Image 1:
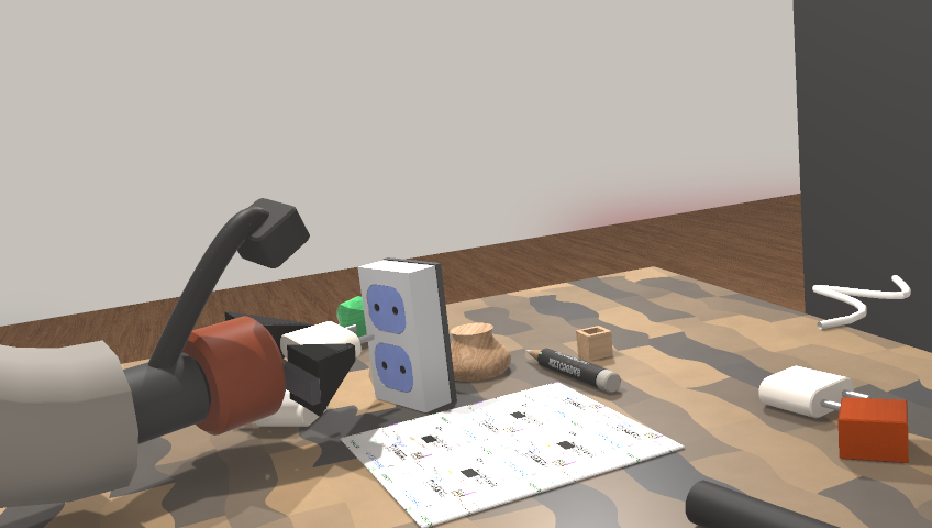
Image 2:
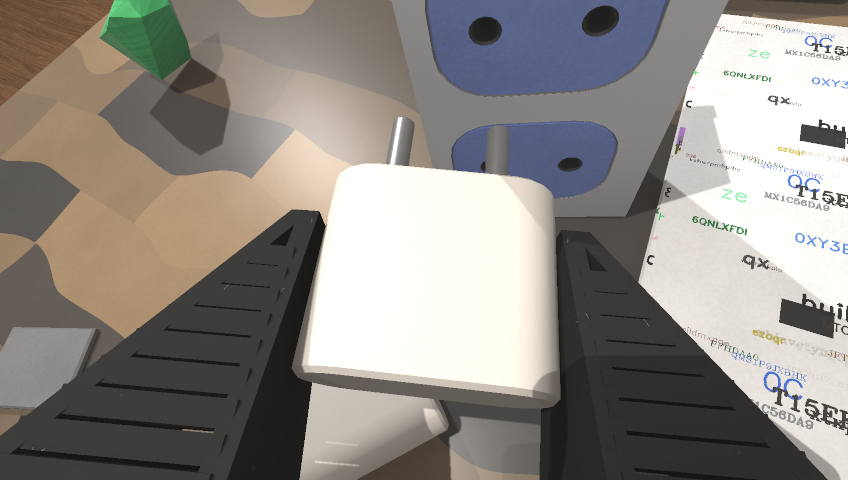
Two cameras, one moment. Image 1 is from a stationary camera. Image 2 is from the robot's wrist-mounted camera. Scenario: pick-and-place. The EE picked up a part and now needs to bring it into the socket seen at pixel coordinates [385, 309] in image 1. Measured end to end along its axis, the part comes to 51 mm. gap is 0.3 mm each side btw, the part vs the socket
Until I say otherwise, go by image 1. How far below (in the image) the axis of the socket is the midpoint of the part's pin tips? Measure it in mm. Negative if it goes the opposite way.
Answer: 9.8
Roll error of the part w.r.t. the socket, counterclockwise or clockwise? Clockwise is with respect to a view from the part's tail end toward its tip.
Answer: clockwise
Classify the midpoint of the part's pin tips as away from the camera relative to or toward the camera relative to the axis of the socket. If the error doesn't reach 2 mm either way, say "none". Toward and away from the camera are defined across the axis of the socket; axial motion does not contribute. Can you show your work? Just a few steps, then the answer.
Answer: Image 1: tip at (364, 332), socket at (385, 309)
Image 2: tip at (451, 126), socket at (541, 26)
Let g be the gap along the axis, d the offset away from image 1's camera, and s the offset downward in image 1
s ≈ 9.8 mm
In image 1 it looks 17.8 mm out along the axis: 0.82 g + 0.57 d - 0.01 s = 17.8
In image 2 it looks -18.3 mm across the axis (right is positive): -0.98 d + 0.19 s = -18.3
Solving: g = 7.5 mm, d = 20.6 mm
=> away
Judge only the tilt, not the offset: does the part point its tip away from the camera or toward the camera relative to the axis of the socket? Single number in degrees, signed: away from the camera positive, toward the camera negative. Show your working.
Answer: Tip at (364, 332)
20 mm back along its center line: (338, 340)
If it were straight, that would be at (338, 340)
The difference has a component of 0.3 px away from the camera
At about 0.84 px/mm, that's 0.3 / 0.84 = 0.4 mm
Its tail end leans asin(0.4 / 20) = 1° that way, so its tip points toward the camera
=> -1
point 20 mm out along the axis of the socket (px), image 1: (360, 316)
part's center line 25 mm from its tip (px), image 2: (439, 236)
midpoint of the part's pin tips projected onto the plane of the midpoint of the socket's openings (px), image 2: (453, 99)
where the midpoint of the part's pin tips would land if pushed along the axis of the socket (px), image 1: (373, 329)
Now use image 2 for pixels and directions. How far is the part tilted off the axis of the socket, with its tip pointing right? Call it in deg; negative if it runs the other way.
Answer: 1
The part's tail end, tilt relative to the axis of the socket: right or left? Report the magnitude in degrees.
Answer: 1° left
